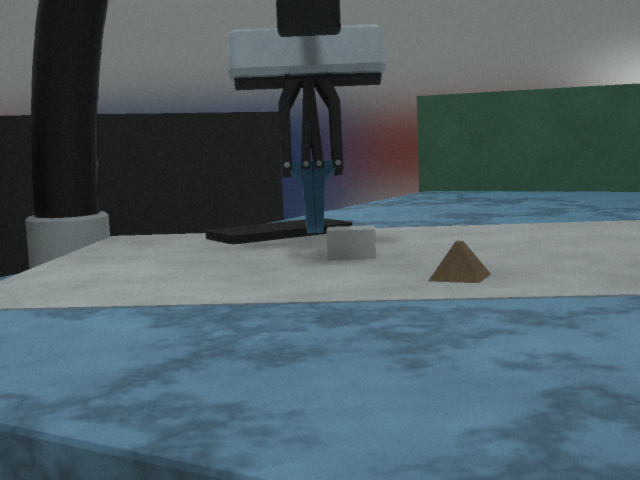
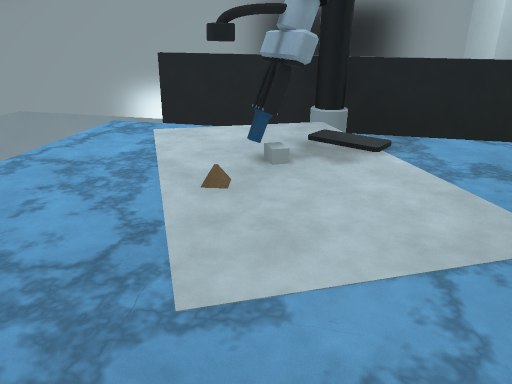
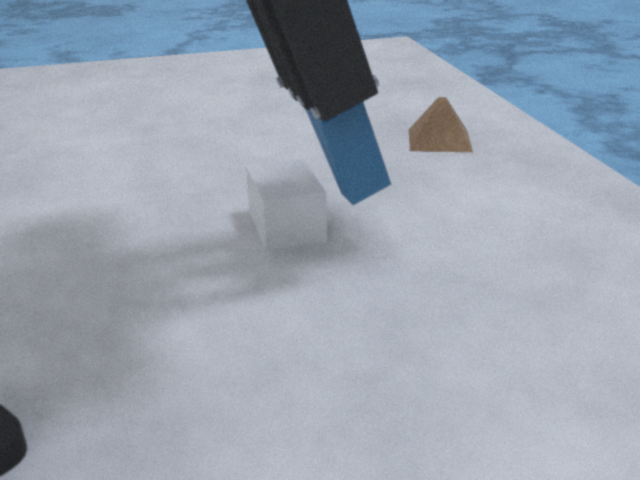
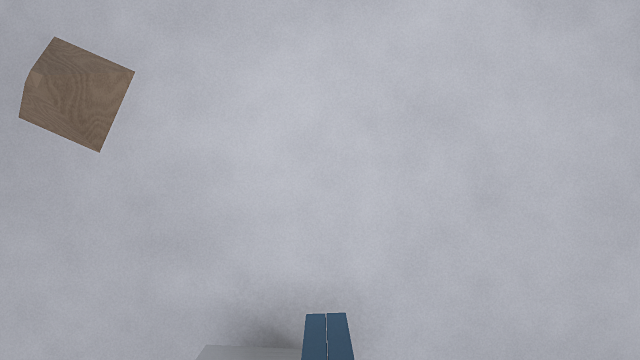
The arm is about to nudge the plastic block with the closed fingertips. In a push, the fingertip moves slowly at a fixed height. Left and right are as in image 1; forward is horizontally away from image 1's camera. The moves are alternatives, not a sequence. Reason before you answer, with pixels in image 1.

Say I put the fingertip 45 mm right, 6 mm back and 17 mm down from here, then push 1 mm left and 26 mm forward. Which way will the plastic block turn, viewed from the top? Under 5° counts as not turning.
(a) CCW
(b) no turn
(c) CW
Center of mass: (351, 242)
Path: (373, 249) to (370, 245)
Looking along the push, its line passes 14 mm right of the center of mass.
Pushing on the right turns it counterclockwise.
Answer: a

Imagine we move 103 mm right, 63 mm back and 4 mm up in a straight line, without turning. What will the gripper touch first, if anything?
Path of the gripper's tip: (315, 230) to (459, 230)
Height above the table: 27 mm to 30 mm
Nothing is in the way.
Answer: Nothing

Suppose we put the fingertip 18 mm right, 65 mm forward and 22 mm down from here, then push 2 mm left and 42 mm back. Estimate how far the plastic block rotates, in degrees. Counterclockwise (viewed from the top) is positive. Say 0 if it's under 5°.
Center of mass: (351, 242)
Path: (338, 245) to (336, 252)
Looking along the push, its line passes 12 mm right of the center of mass.
Pushing on the right turns it counterclockwise.
Answer: 51
